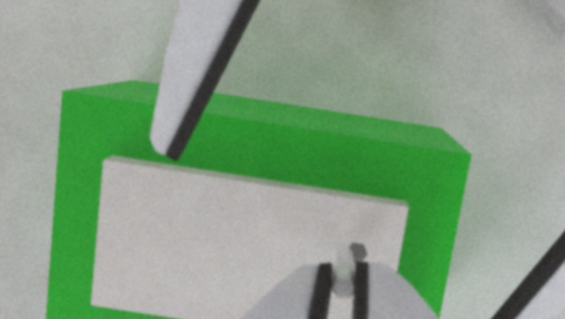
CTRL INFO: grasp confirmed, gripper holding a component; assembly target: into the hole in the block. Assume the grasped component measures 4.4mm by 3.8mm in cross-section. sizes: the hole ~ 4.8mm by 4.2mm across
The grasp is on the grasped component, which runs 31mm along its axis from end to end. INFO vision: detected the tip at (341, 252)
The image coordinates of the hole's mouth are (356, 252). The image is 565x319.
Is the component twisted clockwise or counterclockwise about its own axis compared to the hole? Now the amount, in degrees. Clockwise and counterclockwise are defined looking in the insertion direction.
counterclockwise, 11°
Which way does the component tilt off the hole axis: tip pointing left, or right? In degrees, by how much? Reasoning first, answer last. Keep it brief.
Tip at (341, 252)
30 mm back along its center line: (343, 286)
If it were straight, that would be at (340, 288)
The difference has a component of 3.7 px right
At about 5.75 px/mm, that's 3.7 / 5.75 = 0.6 mm
Its rear end leans asin(0.6 / 30) = 1° that way, so its tip points left
Answer: left, 1°
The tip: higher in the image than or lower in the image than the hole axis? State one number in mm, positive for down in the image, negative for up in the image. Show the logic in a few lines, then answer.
Tip at (341, 252), hole at (356, 252)
Gap along the axis ≈ 3.0 mm
Pushed straight in, it lands at (341, 249)
Its miss has a component of 3.8 px up in the image
Scale that way ≈ 4.71 px/mm
Offset = 3.8 / 4.71 = 0.8 mm
Answer: -0.8
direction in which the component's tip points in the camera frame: [0.01, -0.26, 0.97]
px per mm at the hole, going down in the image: 4.7
